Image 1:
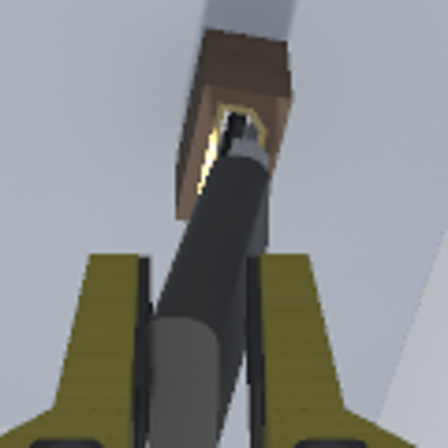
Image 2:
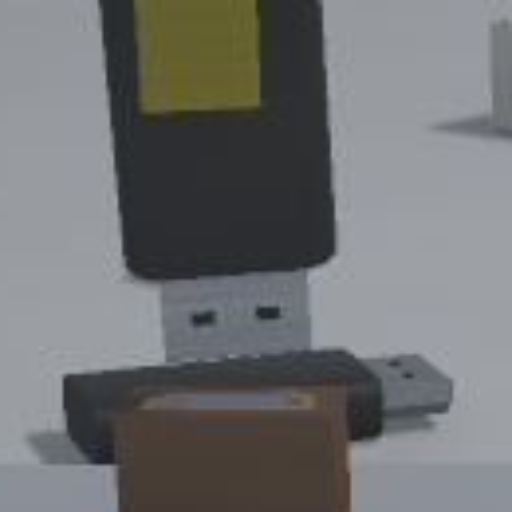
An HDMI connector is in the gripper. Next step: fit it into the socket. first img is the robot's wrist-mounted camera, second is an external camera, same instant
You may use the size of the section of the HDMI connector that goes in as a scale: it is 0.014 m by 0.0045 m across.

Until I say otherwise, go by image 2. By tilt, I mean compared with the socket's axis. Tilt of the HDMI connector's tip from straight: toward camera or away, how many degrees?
Away, 11°
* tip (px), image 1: (250, 187)
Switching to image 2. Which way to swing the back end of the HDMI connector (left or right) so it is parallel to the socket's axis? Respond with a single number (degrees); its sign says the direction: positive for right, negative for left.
1
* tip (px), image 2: (237, 347)
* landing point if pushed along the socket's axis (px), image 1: (249, 168)
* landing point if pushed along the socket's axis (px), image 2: (240, 394)
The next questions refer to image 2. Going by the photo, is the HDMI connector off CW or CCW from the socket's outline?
It's off 11° CCW.
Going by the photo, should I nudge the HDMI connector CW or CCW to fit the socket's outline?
Nudge it 11° CW.
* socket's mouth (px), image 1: (232, 161)
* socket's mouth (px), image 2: (230, 400)
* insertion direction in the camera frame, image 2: [0.03, 0.93, 0.36]
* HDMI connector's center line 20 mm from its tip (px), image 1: (222, 273)
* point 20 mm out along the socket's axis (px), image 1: (235, 249)
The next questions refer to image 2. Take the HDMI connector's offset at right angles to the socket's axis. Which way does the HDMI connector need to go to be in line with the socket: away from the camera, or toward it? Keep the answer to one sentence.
It needs to go toward the camera.
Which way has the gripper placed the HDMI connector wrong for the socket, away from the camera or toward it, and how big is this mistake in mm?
Away from the camera, 2.3 mm.
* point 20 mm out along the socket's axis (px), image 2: (219, 192)
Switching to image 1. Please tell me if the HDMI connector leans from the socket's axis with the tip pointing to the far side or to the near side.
far side
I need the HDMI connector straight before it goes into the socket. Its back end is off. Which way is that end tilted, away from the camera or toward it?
Toward the camera.
